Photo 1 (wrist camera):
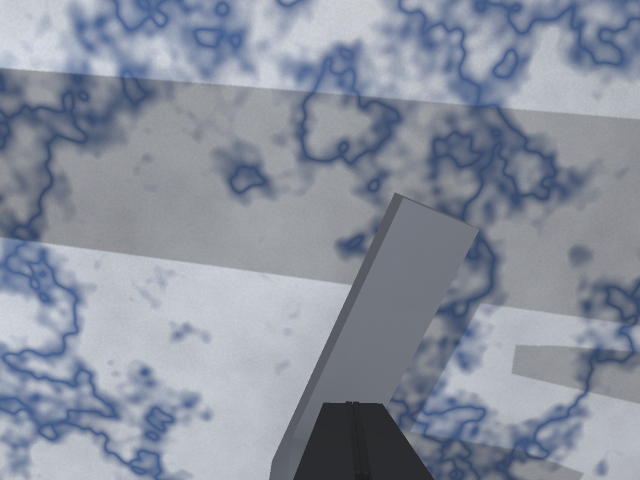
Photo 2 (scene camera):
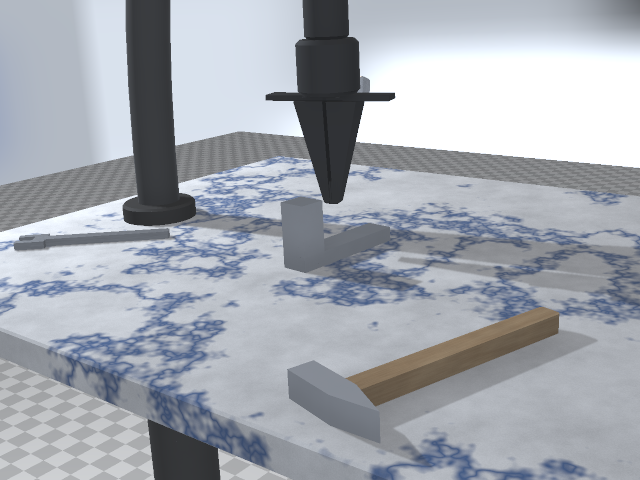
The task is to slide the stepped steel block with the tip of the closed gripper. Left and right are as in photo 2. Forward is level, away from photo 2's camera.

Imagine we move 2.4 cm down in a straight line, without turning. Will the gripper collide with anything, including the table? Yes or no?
No
